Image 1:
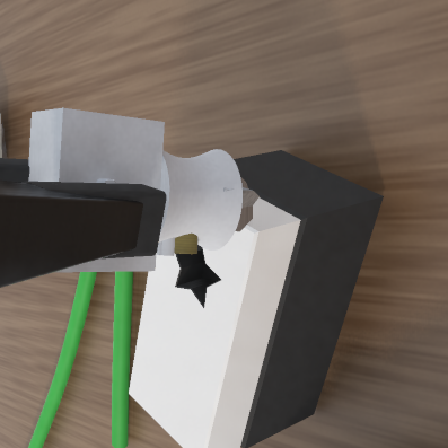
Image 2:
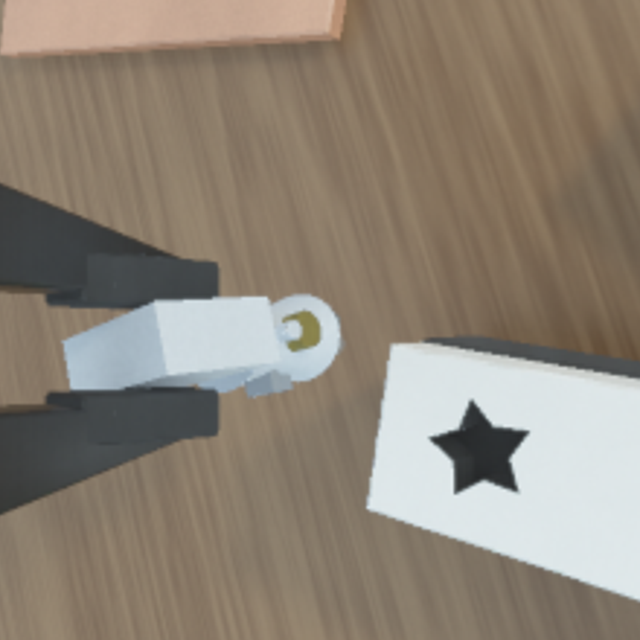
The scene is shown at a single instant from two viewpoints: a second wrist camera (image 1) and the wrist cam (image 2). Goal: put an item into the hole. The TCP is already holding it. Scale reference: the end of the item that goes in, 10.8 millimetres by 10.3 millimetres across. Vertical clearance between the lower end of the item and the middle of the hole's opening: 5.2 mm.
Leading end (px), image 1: [244, 201]
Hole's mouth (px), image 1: [194, 272]
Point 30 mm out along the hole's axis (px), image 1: [62, 311]
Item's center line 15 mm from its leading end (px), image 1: [174, 197]
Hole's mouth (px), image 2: [479, 451]
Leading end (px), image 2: [330, 335]
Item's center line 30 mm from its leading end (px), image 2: [164, 351]
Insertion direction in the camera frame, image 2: [0.68, -0.03, 0.73]
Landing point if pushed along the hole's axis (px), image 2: [347, 334]
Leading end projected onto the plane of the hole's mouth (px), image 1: [267, 196]
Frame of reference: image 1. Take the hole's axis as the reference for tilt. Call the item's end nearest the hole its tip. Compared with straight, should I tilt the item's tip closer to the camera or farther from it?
Closer to the camera.
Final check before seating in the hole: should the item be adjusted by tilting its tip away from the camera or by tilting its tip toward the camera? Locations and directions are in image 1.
It should be adjusted by tilting its tip 3° toward the camera.
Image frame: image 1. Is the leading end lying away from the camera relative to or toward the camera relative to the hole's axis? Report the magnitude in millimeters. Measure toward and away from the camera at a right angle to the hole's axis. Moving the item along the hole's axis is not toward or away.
Toward, 23 mm
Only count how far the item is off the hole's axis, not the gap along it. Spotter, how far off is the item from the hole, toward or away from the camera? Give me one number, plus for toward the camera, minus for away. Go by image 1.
+23 mm
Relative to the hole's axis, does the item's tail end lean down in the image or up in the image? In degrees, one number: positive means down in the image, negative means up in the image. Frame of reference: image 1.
-12
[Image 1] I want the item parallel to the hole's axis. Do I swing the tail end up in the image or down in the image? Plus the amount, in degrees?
Down, 12°
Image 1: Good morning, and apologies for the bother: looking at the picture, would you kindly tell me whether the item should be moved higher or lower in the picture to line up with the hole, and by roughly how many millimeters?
Lower, by 9 mm
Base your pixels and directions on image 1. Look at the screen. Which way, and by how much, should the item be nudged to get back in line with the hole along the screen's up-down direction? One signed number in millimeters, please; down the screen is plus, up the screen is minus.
+9 mm
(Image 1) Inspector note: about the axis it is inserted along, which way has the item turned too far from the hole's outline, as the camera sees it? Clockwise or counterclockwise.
counterclockwise
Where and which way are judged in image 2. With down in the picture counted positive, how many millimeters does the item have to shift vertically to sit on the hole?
19 mm
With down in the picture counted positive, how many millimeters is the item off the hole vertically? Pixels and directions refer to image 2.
-19 mm
